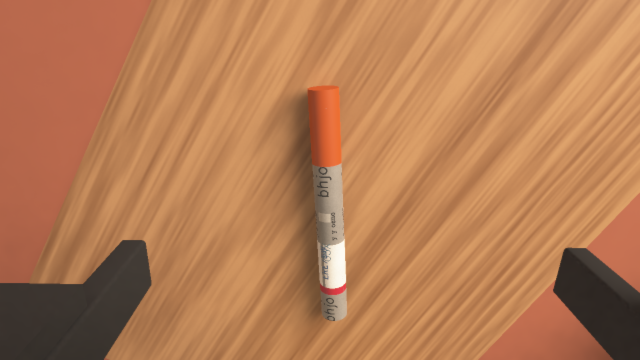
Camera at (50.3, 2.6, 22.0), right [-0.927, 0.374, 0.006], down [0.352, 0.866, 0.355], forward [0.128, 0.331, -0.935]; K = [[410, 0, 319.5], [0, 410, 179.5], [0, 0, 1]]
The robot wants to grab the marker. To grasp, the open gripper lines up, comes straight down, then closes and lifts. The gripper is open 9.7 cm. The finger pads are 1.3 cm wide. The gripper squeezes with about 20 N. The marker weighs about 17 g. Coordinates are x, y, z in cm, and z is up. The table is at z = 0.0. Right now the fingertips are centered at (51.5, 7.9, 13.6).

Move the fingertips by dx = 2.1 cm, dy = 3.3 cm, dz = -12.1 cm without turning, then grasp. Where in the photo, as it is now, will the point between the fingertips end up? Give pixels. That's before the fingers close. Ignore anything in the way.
(320, 205)

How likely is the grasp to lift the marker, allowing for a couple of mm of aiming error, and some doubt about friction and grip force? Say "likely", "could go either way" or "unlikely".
unlikely
